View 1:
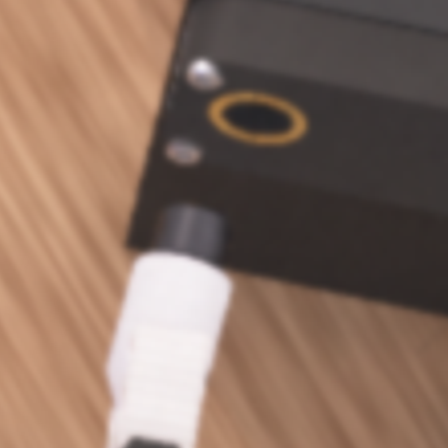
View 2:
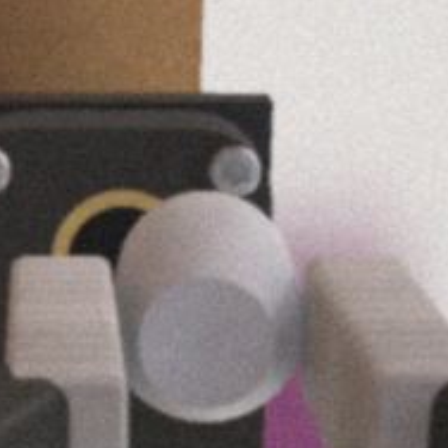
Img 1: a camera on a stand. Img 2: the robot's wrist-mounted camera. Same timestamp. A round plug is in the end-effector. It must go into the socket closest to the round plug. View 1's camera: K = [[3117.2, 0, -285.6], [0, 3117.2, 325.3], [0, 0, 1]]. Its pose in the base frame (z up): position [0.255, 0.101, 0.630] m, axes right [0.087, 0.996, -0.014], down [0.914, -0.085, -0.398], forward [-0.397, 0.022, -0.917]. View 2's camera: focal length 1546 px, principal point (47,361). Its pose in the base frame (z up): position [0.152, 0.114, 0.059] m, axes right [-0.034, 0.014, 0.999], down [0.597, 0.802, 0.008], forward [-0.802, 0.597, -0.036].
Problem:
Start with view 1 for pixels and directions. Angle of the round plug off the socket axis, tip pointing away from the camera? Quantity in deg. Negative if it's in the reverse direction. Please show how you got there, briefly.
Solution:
If it were straight, the round plug would be seen about 63° from end-on
It's seen about 66° from end-on
Its back end leans 66 - 63 = 3° away from the camera, so its tip points towards the camera
=> -3

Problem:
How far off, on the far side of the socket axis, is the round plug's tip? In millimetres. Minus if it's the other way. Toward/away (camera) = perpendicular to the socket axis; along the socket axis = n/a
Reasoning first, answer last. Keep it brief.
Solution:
View 1: tip at (199,213), socket at (257,118)
View 2: tip at (203,253), socket at (122,260)
Let g be the gap along the axis, d the offset away from view 1's camera, and s the offset to the right in view 1
s ≈ -7.6 mm
In view 1 it looks 20.4 mm out along the axis: 0.88 g + 0.48 d = 20.4
In view 2 it looks 9.5 mm across the axis (right is positive): -1.0 d = 9.5
Solving: g = 28.4 mm, d = -9.5 mm
=> -9.5
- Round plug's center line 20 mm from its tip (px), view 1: (175,303)
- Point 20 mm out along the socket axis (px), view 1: (240,204)
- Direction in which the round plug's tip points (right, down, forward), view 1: [0.29, -0.90, 0.33]
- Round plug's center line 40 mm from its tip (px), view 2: (206,334)
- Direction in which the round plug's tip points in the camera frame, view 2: [0.09, -0.26, 0.96]
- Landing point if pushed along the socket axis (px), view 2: (190,203)
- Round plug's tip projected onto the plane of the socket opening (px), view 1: (224,89)
